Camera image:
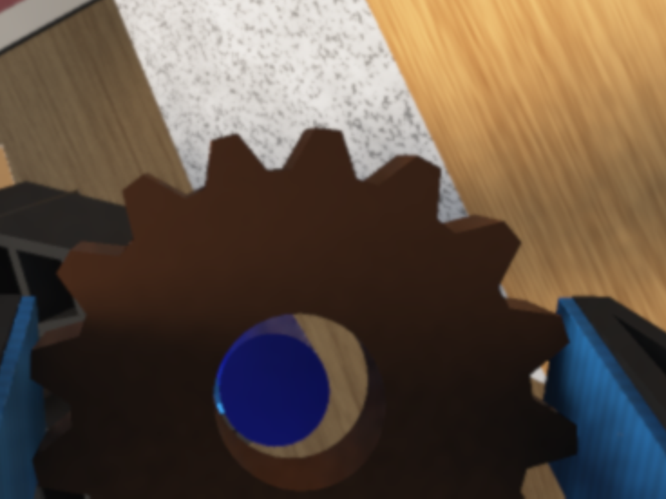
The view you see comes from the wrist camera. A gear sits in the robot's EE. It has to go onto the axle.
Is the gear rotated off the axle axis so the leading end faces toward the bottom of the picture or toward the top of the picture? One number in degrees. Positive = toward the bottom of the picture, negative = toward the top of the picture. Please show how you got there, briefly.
Leading end at (289, 377)
10 mm back along its center line: (301, 405)
If it were straight, that would be at (301, 405)
The difference has a component of 0.0 px toward the bottom of the picture
At about 11.34 px/mm, that's 0.0 / 11.34 = 0.0 mm
Its tail end leans asin(0.0 / 10) = 0° that way
Answer: 0
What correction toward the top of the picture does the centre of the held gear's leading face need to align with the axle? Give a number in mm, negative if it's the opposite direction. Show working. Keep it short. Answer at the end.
Leading end at (289, 377), axle at (274, 389)
Gap along the axis ≈ 15.3 mm
Pushed straight on, it lands at (275, 344)
Its miss has a component of 45.0 px toward the top of the picture
Scale that way ≈ 8.62 px/mm
Offset = 45.0 / 8.62 = 5.2 mm
Answer: -5.2
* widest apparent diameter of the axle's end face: 114 px
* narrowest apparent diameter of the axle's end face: 109 px
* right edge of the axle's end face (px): (329, 390)
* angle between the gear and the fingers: 25 deg
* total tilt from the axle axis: 0 deg
